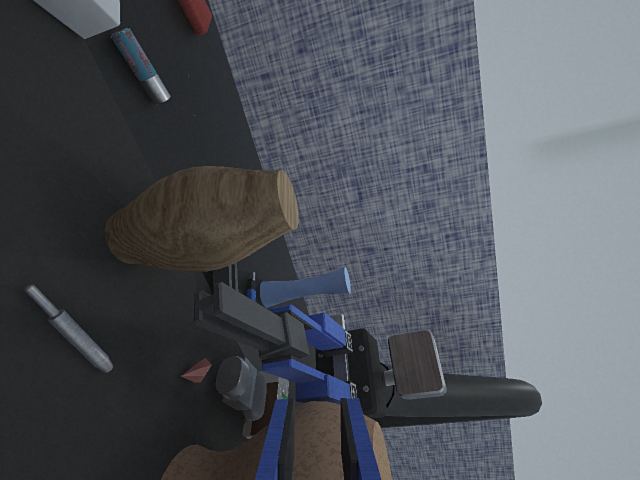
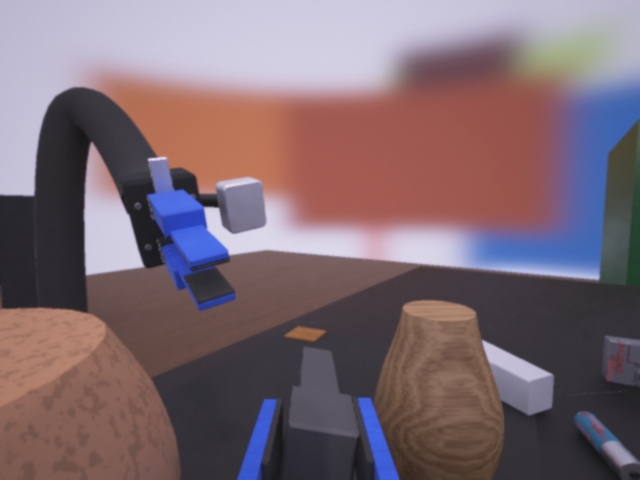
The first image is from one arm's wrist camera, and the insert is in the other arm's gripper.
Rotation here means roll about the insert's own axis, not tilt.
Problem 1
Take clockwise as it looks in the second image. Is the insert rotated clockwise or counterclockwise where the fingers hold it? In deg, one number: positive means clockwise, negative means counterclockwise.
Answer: 10.2
